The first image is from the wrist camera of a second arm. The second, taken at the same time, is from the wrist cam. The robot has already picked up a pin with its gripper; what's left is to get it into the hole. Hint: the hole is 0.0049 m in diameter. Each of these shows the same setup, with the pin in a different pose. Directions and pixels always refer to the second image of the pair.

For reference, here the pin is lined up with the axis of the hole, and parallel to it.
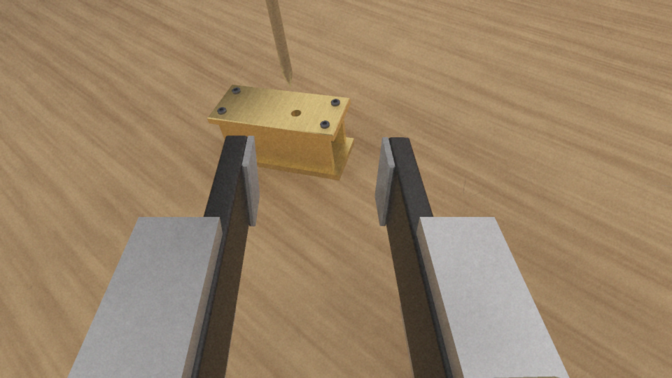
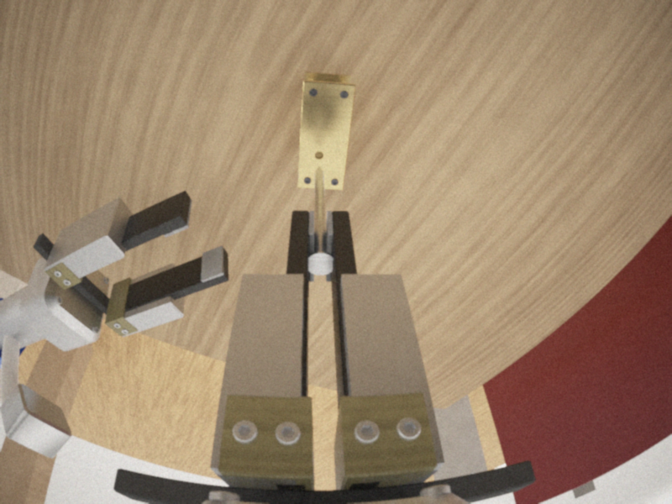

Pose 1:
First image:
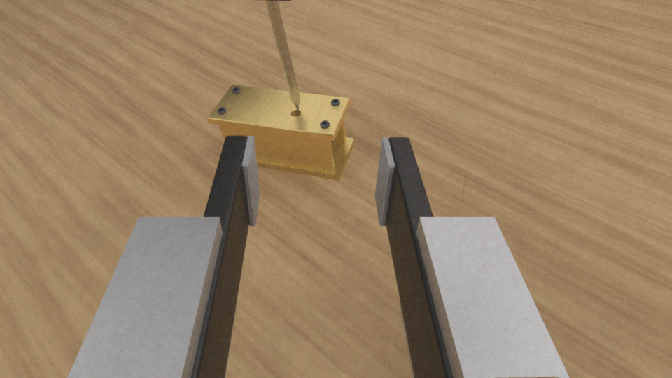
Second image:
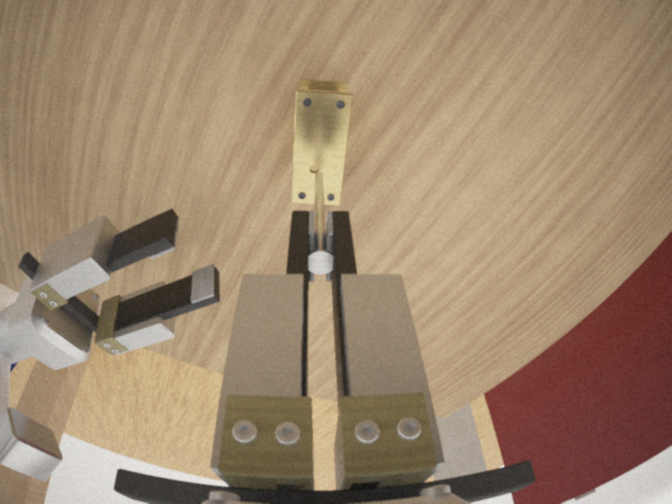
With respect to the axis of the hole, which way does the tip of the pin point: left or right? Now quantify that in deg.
0°
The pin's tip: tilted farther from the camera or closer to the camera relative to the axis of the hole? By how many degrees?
farther, 2°
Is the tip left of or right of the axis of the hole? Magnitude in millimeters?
right, 3 mm
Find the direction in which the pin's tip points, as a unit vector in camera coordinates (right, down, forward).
[-0.05, -0.62, 0.79]
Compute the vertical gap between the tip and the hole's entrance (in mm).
0 mm

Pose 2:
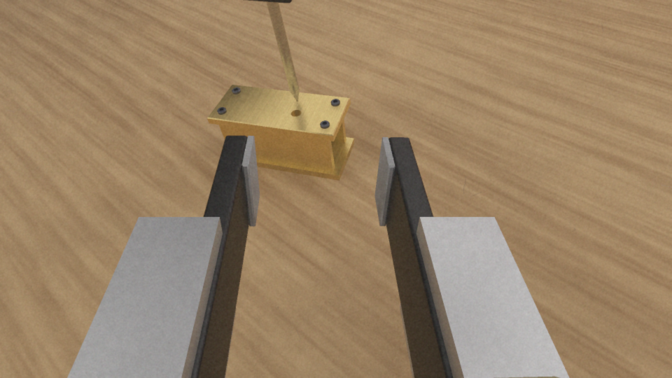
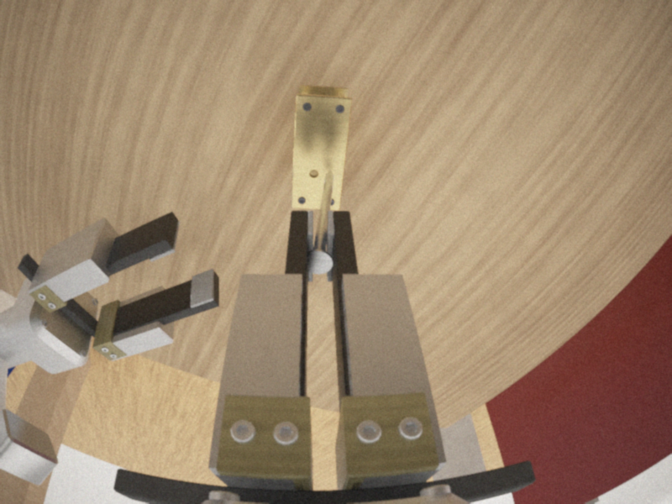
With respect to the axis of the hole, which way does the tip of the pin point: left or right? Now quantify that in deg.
right, 5°
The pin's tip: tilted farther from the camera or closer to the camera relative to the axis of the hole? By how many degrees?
0°
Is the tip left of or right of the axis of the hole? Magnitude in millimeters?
right, 9 mm
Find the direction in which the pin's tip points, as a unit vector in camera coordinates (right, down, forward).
[0.04, -0.61, 0.79]
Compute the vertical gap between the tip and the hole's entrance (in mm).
0 mm
